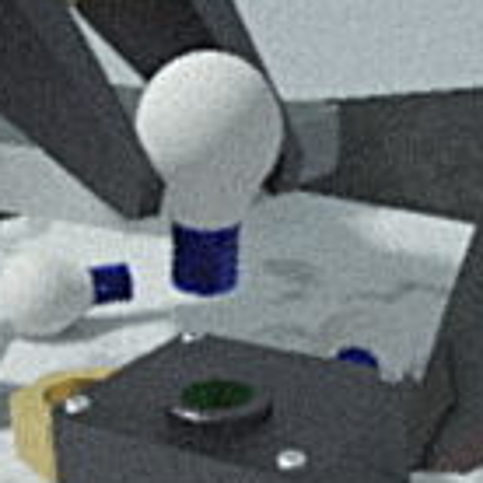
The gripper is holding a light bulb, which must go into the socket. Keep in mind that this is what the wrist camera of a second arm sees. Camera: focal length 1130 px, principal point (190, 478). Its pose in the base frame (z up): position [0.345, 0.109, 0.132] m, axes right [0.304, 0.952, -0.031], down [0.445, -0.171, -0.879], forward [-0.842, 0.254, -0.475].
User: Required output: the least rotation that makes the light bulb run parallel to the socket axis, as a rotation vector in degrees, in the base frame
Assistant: [2, -6, 0]

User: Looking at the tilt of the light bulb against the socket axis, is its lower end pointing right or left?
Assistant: Left

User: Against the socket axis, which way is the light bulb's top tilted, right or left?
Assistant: Right

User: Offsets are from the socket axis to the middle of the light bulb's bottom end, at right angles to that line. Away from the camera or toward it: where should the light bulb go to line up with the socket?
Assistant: Toward it

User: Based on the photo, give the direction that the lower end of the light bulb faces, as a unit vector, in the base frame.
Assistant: [-0.10, -0.03, -0.99]

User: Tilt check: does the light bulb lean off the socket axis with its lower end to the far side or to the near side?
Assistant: Far side

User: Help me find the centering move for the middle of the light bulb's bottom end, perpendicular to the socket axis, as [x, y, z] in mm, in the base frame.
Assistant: [3.4, 1.4, 0.0]

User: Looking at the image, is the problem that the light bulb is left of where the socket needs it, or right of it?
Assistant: It's left of it.

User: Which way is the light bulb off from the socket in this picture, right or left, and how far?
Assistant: Left, 2.4 mm
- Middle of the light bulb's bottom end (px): (203, 283)
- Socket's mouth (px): (218, 394)
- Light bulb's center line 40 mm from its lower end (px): (211, 75)
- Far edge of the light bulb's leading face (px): (203, 270)
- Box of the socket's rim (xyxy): [180, 379, 255, 409]
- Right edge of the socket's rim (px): (255, 393)
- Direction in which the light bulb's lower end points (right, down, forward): [-0.03, 0.84, 0.55]
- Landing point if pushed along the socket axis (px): (206, 388)
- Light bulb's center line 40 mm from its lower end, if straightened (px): (197, 71)
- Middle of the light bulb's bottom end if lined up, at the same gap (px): (215, 287)
